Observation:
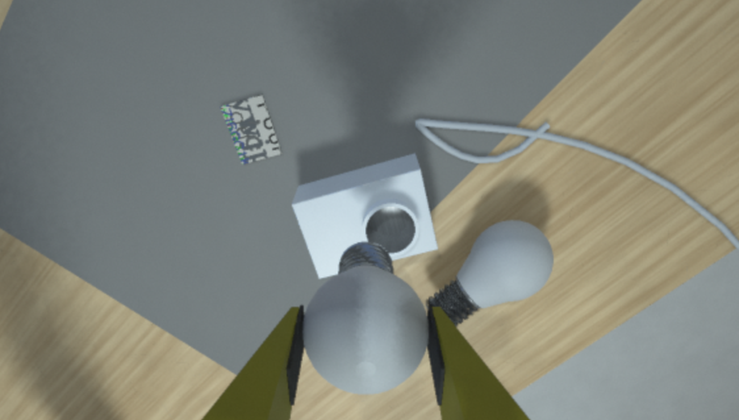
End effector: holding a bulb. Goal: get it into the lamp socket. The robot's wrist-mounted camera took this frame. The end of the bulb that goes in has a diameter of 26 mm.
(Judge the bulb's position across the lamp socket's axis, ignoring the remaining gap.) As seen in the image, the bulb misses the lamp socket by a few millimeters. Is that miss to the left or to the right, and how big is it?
To the left, 13.3 mm
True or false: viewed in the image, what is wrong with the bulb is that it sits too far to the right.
False
